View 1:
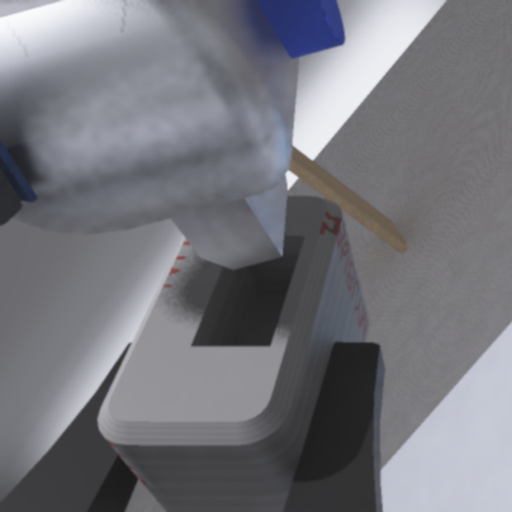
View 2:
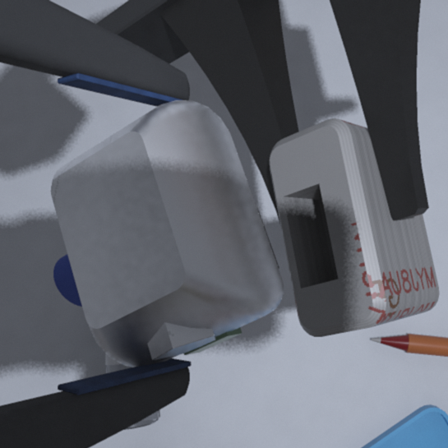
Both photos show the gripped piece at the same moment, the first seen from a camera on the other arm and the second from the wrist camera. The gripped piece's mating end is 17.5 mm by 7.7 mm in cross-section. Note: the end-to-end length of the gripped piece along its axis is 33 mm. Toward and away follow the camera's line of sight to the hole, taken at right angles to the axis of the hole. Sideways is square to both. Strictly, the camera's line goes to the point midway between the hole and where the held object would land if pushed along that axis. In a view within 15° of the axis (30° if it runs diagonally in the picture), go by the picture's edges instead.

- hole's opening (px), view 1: (251, 287)
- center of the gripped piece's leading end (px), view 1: (262, 225)
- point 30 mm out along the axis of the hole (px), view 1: (163, 79)
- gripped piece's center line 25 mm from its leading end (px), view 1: (135, 30)
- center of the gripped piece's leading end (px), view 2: (255, 241)
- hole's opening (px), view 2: (309, 236)
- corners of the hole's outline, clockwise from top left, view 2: (283, 196), (319, 183), (338, 279), (300, 288)
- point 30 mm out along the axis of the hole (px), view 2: (186, 237)
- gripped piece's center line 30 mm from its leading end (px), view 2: (130, 231)
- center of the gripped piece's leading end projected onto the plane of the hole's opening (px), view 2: (293, 241)
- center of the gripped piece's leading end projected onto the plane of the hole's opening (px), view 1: (285, 288)
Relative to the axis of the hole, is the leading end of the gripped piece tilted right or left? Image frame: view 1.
right
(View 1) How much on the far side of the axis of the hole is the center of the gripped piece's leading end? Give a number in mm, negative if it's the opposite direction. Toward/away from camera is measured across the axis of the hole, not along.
-2.2
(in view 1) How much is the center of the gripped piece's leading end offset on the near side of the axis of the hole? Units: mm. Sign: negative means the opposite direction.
2.2
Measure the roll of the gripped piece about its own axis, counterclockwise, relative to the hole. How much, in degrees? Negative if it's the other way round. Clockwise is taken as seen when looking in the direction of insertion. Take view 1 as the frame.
10.6
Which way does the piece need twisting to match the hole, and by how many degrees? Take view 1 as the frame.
Clockwise, 10.6°
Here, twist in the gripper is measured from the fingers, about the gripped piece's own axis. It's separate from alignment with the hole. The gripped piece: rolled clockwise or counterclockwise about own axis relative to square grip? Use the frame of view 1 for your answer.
counterclockwise
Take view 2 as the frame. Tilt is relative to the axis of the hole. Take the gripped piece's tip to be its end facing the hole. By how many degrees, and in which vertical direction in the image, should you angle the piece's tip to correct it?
3.4° up
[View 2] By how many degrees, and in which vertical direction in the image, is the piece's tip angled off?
3.4° down
